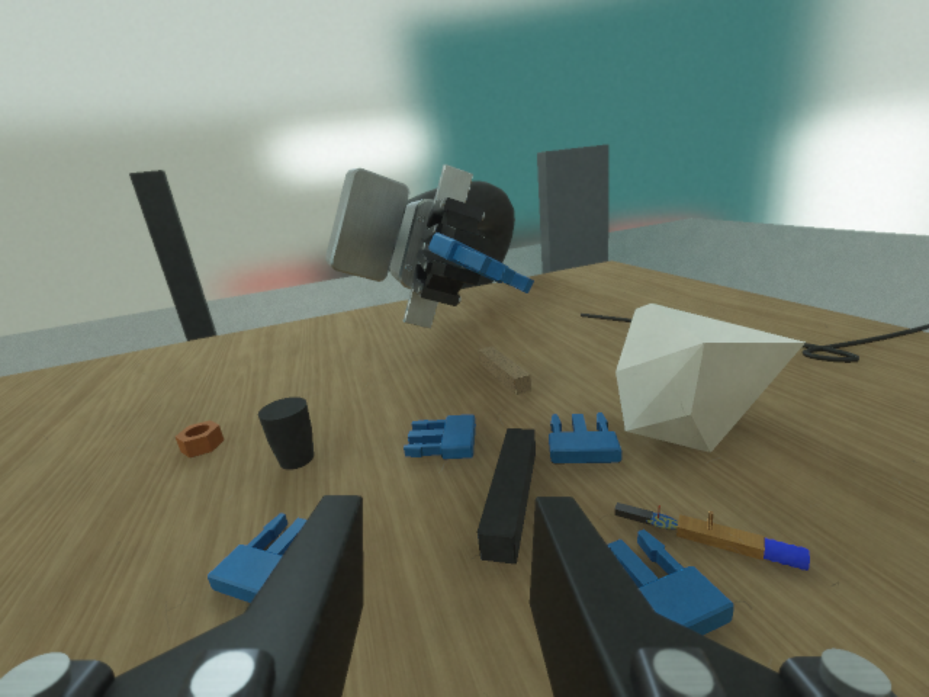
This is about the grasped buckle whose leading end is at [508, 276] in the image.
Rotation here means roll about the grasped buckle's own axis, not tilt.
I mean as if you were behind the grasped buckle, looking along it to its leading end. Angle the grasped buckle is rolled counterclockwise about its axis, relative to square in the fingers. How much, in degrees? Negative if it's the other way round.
+7
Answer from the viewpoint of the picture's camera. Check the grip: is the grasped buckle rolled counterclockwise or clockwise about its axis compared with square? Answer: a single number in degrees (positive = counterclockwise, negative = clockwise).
-7
